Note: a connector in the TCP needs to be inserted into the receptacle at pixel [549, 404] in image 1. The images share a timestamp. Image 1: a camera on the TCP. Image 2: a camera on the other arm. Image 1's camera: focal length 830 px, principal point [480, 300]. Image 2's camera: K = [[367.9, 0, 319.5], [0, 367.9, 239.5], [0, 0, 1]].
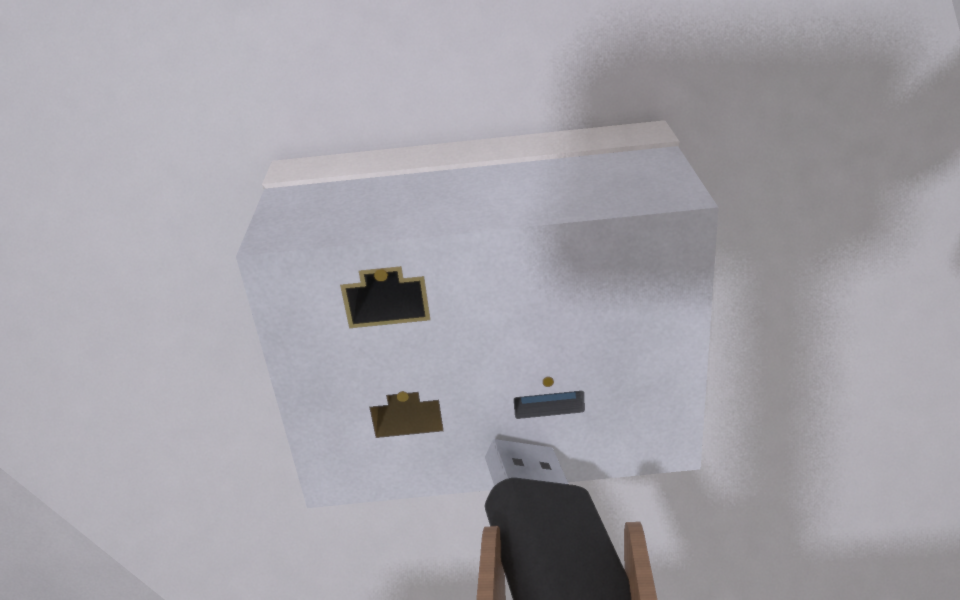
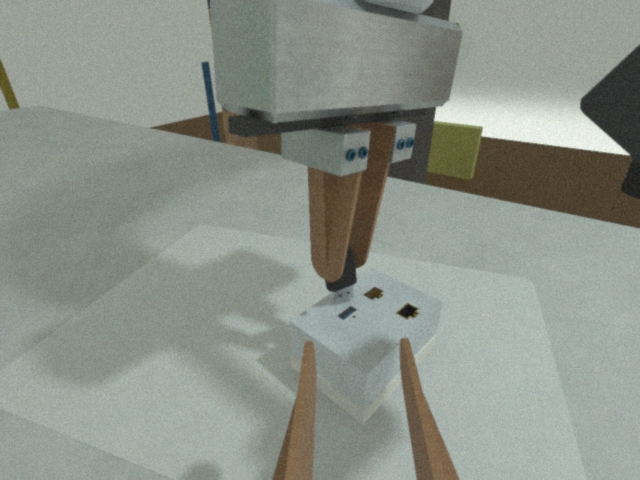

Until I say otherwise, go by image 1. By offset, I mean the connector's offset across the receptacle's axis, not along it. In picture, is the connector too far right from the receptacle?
No
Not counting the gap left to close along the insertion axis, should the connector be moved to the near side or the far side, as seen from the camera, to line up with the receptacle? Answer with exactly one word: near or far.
near
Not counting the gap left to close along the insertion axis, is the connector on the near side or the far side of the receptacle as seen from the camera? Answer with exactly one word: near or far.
far
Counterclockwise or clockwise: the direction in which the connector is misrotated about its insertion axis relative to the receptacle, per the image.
clockwise
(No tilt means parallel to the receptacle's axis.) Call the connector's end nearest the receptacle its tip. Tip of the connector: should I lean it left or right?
Right.
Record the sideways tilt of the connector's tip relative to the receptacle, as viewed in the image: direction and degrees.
Left, 10°
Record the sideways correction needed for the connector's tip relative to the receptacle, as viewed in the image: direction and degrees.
Right, 10°
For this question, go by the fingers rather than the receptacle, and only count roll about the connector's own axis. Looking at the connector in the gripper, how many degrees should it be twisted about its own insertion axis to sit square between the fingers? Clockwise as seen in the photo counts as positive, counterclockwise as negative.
-26°
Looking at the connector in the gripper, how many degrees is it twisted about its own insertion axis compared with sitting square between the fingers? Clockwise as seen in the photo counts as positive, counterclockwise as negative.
26°
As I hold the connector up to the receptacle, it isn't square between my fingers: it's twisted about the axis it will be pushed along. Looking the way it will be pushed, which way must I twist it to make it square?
Counterclockwise
